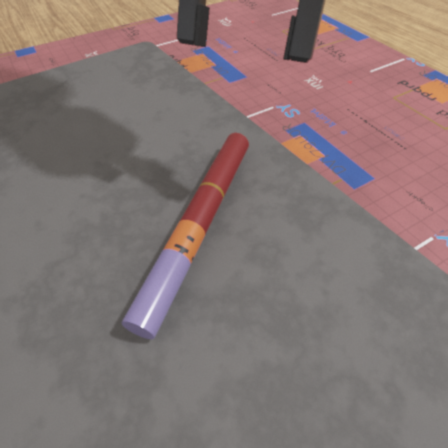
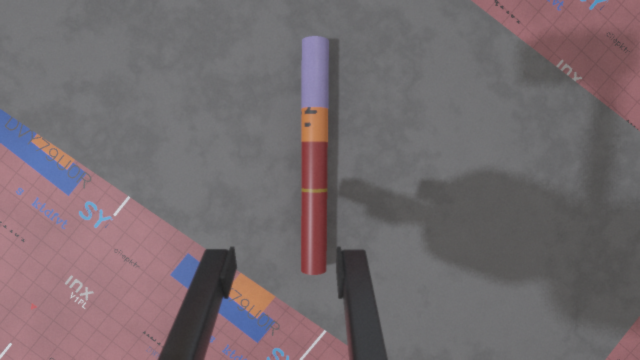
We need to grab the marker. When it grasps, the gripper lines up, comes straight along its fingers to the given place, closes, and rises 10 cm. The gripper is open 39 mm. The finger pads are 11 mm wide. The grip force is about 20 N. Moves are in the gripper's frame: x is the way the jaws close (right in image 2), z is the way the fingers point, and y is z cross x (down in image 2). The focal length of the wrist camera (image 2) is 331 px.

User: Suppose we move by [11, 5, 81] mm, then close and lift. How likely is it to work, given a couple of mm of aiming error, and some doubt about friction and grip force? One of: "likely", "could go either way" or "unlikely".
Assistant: likely
